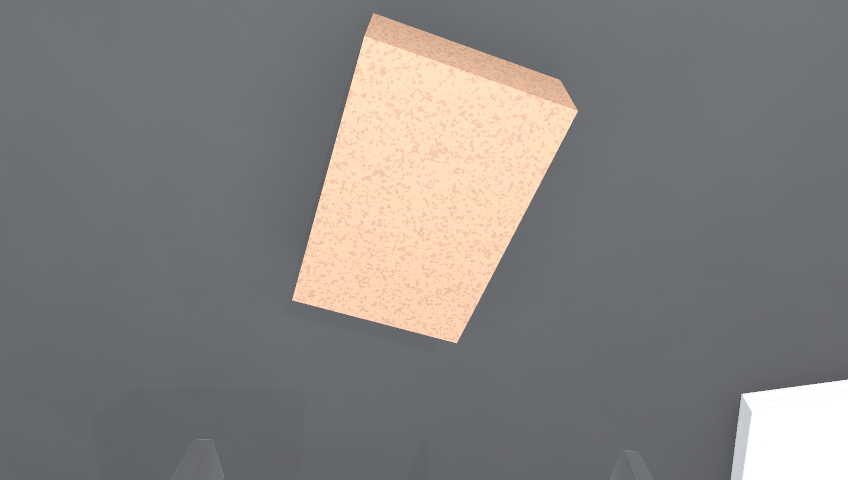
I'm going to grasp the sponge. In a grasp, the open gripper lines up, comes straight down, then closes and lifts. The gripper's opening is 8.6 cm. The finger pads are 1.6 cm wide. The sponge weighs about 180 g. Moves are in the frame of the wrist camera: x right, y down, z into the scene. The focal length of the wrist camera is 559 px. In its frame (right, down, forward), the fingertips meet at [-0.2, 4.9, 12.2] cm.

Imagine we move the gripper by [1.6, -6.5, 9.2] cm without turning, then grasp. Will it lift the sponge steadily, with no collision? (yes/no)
no

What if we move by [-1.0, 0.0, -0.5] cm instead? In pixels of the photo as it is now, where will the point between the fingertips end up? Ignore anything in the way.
[368, 473]

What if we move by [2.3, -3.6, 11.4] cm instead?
[475, 271]

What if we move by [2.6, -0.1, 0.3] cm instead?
[534, 451]

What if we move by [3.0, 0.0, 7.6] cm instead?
[505, 377]
